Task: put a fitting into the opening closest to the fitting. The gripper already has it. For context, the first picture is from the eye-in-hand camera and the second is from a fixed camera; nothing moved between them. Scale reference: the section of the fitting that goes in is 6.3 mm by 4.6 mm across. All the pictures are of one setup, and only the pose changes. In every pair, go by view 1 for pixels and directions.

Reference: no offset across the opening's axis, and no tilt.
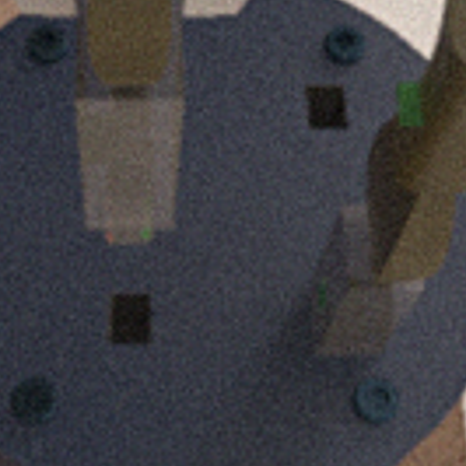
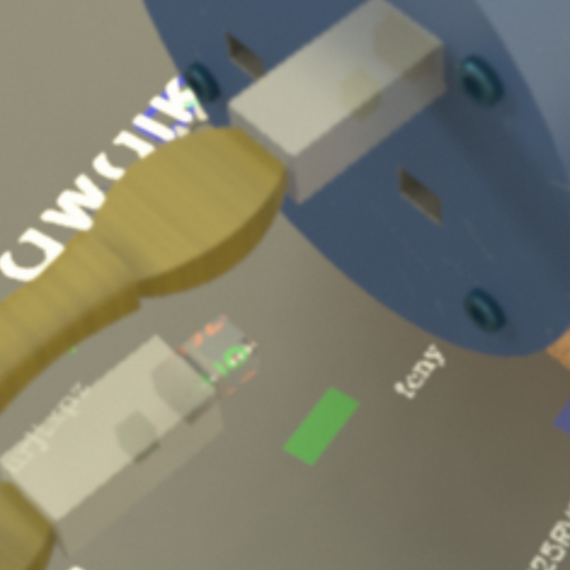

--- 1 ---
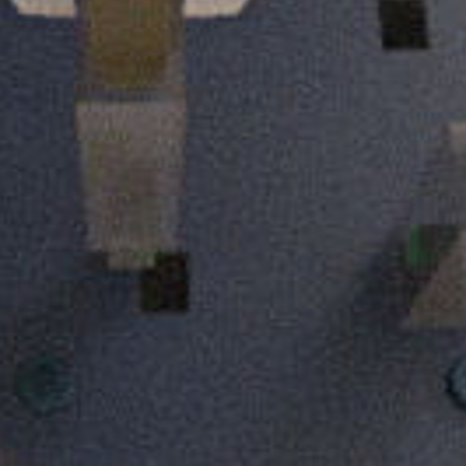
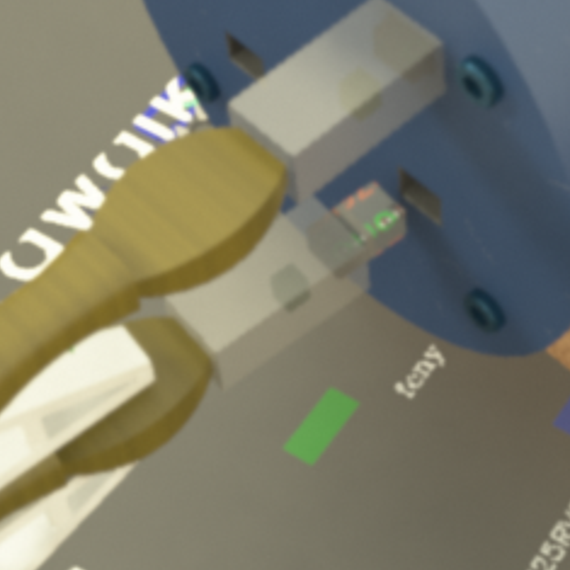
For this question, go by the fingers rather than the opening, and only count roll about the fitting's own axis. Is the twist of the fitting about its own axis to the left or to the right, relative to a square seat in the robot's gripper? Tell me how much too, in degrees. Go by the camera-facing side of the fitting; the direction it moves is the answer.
0.0 deg
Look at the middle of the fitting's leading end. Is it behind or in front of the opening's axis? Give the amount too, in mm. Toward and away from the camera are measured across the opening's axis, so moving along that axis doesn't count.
behind, 3.2 mm
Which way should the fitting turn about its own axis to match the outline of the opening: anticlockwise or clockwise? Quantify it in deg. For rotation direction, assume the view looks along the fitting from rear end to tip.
0.0 deg
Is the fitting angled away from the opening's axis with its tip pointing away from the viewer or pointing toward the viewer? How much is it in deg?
toward, 4.6 deg
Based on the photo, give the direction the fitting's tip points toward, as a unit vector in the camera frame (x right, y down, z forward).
[0.01, 0.42, 0.91]
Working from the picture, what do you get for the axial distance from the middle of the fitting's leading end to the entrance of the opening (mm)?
2.1 mm

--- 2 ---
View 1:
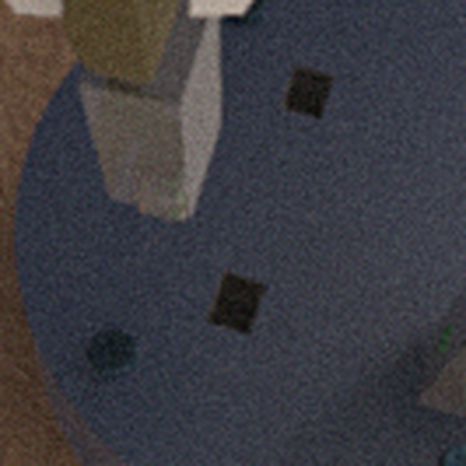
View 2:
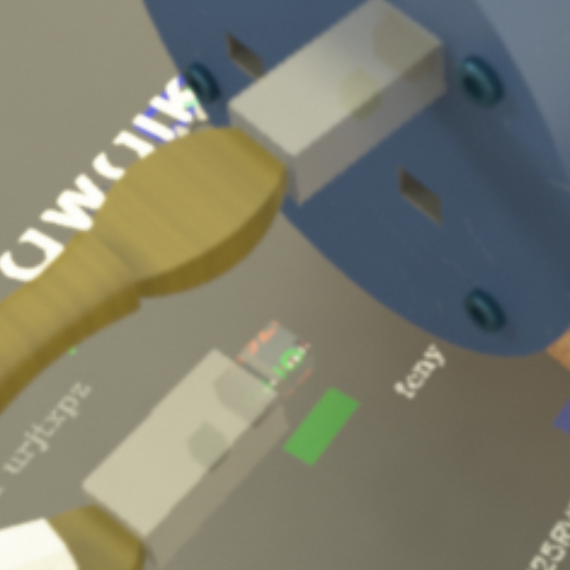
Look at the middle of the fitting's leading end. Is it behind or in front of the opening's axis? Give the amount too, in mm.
behind, 2.3 mm
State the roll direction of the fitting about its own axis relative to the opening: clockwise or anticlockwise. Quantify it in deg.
anticlockwise, 1.6 deg
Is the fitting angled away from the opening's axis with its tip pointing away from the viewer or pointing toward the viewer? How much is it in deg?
away, 5.3 deg
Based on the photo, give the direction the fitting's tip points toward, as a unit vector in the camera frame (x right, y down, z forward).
[0.09, 0.27, 0.96]
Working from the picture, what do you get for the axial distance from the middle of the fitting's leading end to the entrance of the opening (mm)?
21.6 mm

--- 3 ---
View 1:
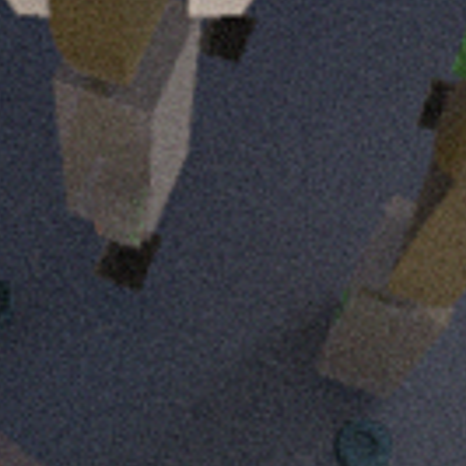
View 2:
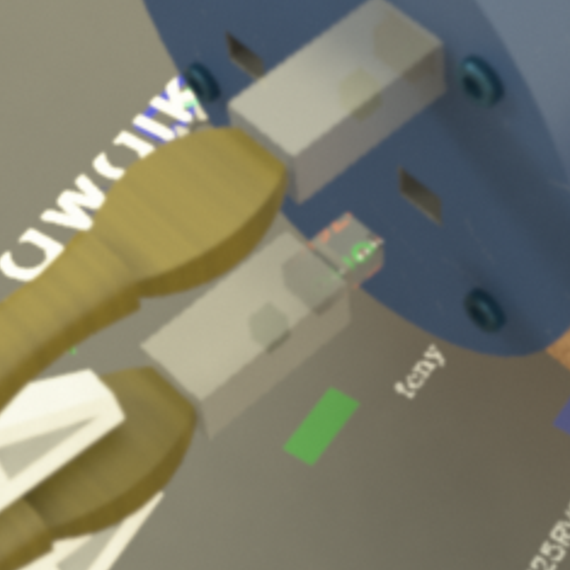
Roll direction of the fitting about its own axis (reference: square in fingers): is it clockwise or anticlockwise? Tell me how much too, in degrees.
clockwise, 22.0 deg
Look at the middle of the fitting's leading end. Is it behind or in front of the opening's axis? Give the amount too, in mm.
behind, 0.2 mm
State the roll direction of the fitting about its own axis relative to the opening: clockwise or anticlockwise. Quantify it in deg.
0.0 deg
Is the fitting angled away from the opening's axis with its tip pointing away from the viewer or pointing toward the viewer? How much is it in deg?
0.0 deg
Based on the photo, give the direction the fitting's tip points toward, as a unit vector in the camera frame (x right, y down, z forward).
[0.00, 0.35, 0.94]
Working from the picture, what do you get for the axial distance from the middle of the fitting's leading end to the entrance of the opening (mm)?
9.1 mm
